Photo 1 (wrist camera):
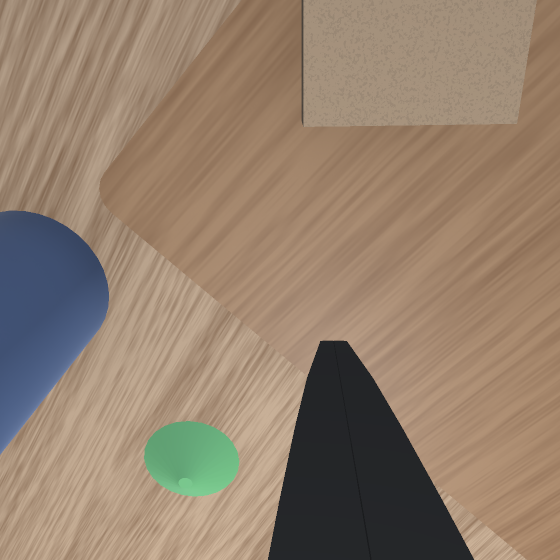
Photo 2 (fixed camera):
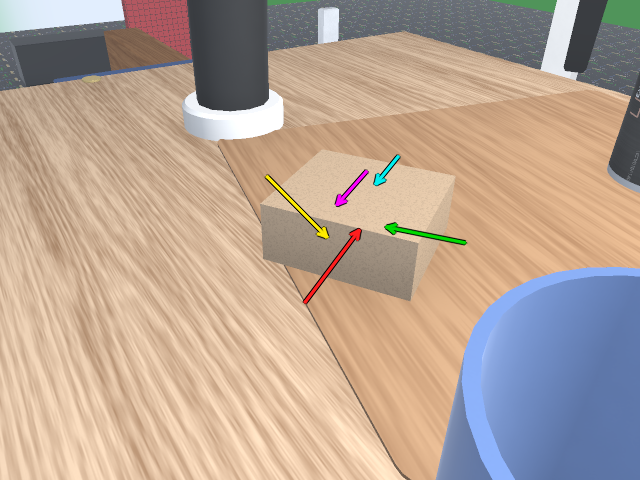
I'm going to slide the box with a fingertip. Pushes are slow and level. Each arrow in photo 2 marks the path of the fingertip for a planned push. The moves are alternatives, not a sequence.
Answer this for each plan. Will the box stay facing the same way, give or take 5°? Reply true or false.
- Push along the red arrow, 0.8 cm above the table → true
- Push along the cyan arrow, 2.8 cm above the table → true
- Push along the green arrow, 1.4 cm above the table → true
